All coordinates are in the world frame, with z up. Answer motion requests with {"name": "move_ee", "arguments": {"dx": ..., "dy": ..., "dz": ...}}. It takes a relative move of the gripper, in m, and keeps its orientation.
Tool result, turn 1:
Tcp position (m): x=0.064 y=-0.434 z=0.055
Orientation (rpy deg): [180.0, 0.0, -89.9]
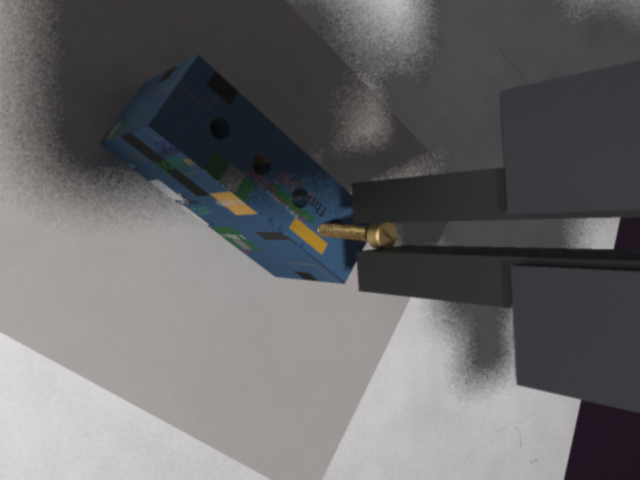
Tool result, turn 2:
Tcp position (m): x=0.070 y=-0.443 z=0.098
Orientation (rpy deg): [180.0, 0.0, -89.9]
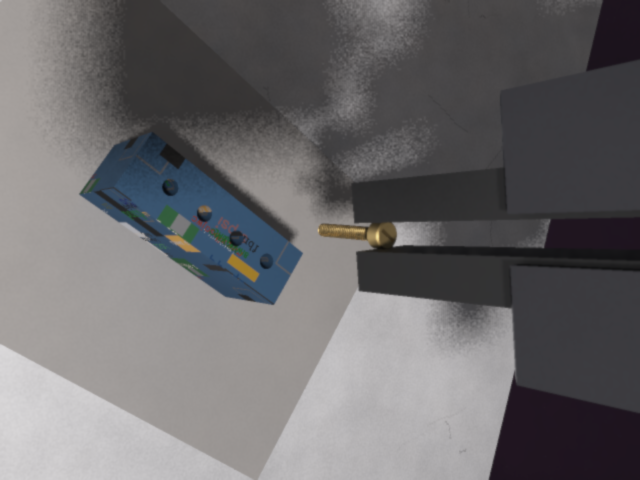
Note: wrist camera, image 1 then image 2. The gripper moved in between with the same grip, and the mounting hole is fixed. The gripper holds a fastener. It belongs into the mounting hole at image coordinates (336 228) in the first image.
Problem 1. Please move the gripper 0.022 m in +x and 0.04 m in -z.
{"name": "move_ee", "arguments": {"dx": 0.022, "dy": 0.000, "dz": -0.040}}
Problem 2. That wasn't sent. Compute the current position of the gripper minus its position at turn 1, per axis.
x=0.006 y=-0.009 z=0.043
